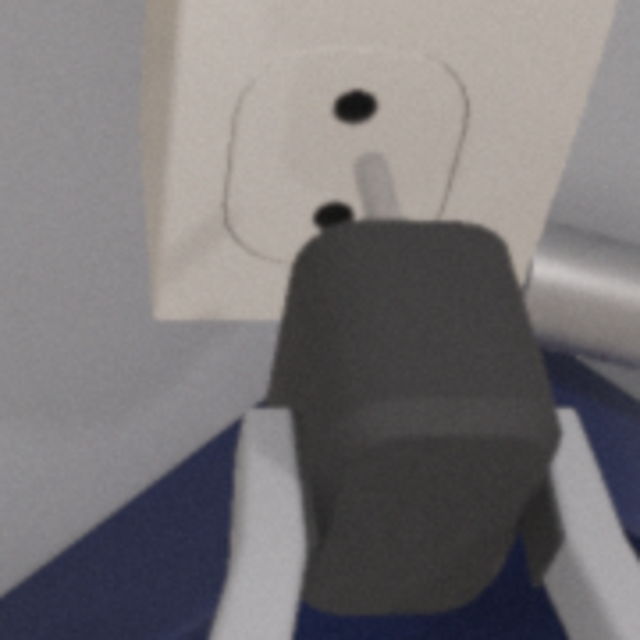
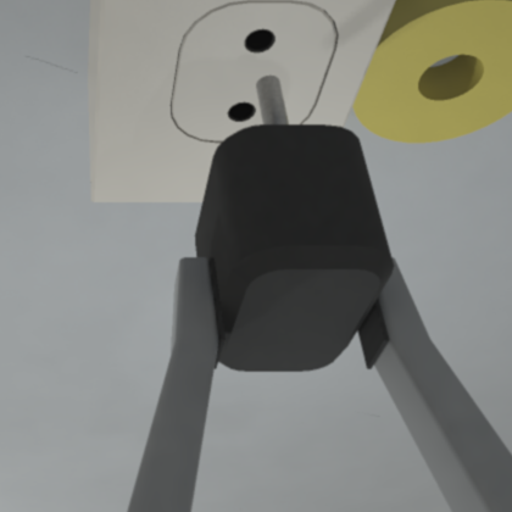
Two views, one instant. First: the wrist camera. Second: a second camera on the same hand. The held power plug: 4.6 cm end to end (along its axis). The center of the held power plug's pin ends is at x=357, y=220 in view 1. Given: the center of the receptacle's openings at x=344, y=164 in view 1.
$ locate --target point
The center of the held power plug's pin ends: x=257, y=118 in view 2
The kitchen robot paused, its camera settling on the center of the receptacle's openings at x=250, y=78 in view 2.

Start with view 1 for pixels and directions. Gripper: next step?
It's lined up and straight, so slide it straight in.
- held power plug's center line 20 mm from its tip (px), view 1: x=383, y=341
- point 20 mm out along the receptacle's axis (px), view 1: x=368, y=274
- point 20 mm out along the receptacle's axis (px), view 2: x=264, y=152
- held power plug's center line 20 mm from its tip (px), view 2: x=272, y=199
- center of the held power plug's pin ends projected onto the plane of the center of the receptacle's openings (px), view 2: x=250, y=79
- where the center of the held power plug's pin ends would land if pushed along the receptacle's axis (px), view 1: x=344, y=162
